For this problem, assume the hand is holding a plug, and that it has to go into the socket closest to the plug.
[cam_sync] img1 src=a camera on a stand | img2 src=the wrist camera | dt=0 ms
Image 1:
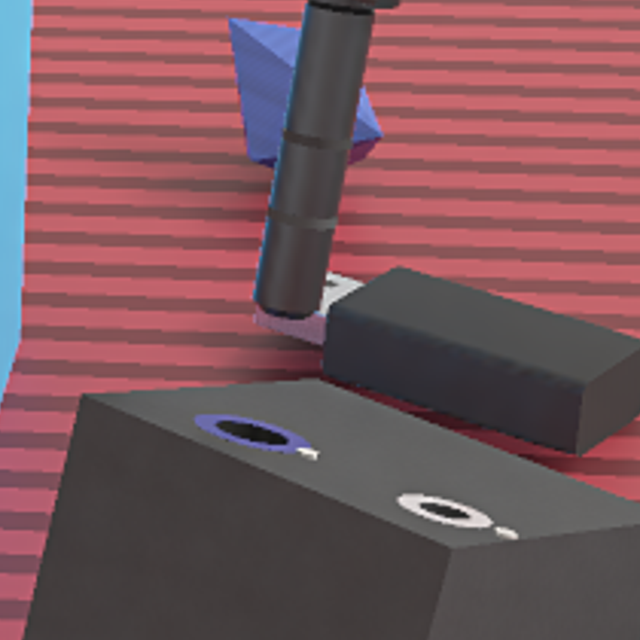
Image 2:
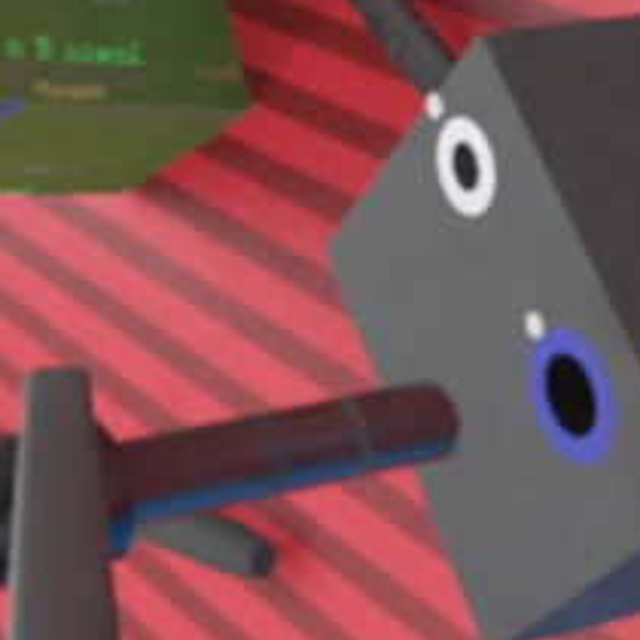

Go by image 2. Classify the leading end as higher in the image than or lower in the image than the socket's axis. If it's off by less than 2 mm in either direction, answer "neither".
neither

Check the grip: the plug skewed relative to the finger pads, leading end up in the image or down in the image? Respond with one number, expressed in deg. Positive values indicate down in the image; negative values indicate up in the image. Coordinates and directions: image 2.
3

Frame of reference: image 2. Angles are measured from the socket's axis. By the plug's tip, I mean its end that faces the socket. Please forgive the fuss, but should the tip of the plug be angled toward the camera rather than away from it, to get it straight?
Yes
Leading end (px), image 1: x=284, y=313
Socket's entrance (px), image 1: x=252, y=433
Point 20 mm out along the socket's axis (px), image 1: x=304, y=230
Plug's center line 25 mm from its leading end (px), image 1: x=332, y=51
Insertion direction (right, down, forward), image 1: [-0.18, 0.95, 0.26]
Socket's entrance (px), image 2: x=570, y=394
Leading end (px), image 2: x=442, y=417
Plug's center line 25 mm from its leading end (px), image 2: x=163, y=476
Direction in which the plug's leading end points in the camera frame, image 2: [0.90, -0.09, 0.42]
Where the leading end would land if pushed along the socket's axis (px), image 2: x=569, y=391
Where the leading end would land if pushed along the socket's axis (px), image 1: x=253, y=434

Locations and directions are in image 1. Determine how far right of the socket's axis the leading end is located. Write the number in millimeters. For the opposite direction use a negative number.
0

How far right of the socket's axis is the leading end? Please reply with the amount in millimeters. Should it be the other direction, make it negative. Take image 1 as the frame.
0
